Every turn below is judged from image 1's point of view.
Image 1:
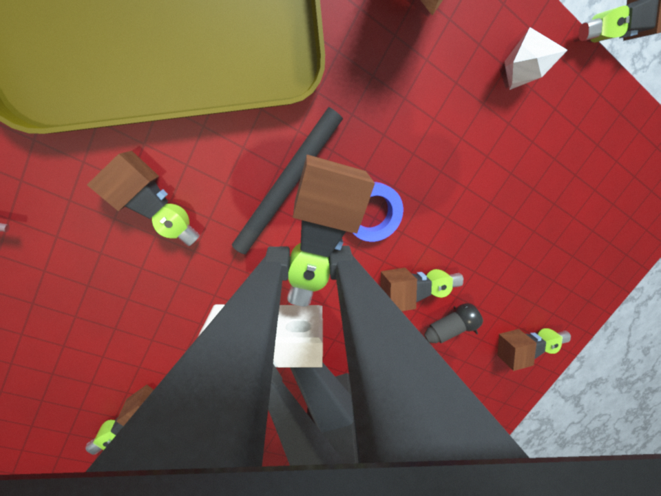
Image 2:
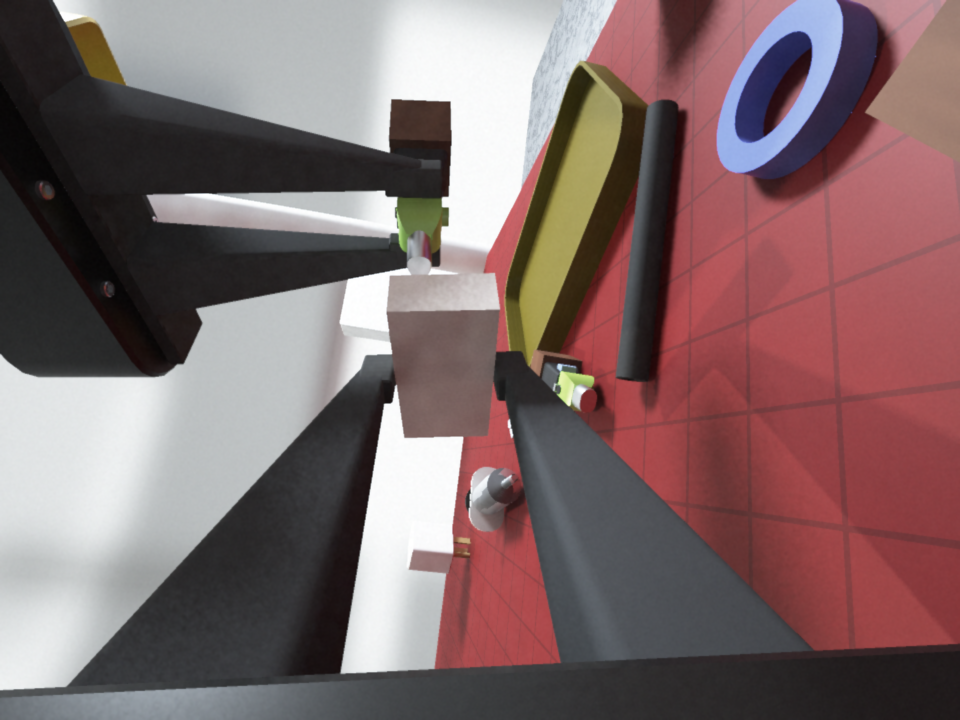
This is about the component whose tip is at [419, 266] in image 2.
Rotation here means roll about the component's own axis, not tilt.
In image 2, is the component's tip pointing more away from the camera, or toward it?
toward
